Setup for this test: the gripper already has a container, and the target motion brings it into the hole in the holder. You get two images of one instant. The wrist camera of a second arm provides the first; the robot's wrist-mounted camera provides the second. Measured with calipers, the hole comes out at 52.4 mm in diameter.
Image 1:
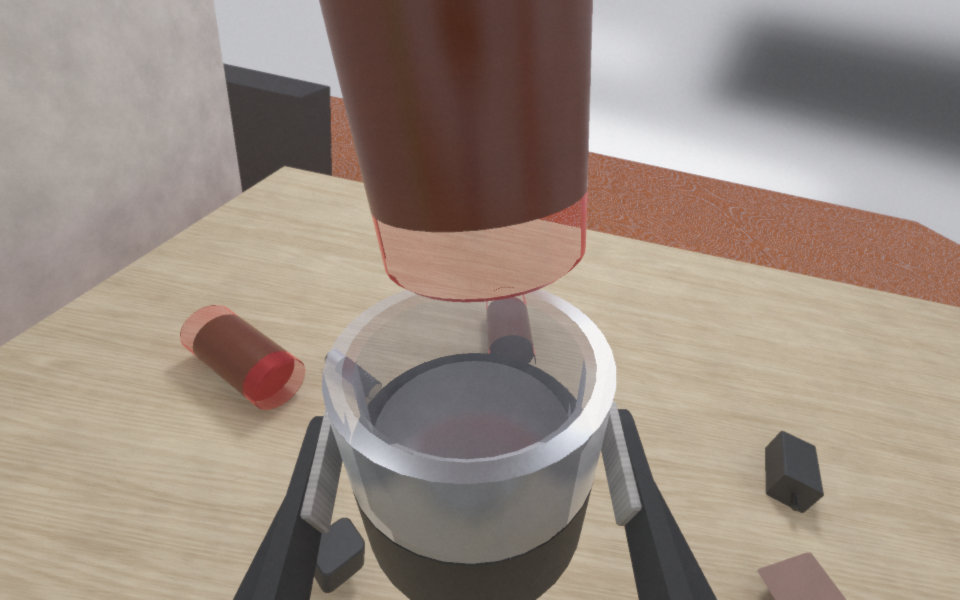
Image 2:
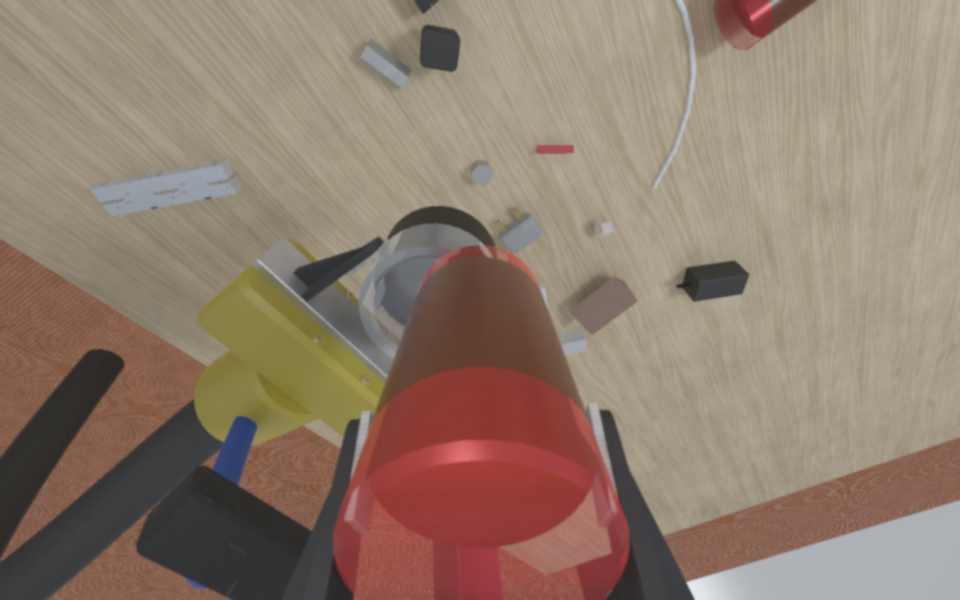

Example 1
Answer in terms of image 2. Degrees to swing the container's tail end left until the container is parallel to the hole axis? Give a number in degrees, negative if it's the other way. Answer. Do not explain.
-0.7

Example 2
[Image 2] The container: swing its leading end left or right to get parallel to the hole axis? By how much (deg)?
0.7° left

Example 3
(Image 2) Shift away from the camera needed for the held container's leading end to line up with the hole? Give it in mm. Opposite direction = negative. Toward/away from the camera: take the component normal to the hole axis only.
14

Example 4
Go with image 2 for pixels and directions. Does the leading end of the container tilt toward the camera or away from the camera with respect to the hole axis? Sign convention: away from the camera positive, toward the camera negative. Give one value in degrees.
6.4
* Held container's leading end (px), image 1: (484, 254)
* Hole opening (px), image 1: (469, 352)
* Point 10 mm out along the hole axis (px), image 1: (468, 317)
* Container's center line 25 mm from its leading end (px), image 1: (473, 155)
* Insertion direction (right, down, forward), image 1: [0.01, 0.82, 0.57]
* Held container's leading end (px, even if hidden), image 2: (479, 303)
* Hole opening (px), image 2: (431, 312)
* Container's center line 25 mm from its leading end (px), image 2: (479, 331)
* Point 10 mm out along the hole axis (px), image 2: (428, 324)
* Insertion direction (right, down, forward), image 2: [0.00, -0.49, 0.87]
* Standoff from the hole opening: 12 mm
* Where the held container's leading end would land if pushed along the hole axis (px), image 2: (479, 290)
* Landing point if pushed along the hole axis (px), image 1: (484, 292)
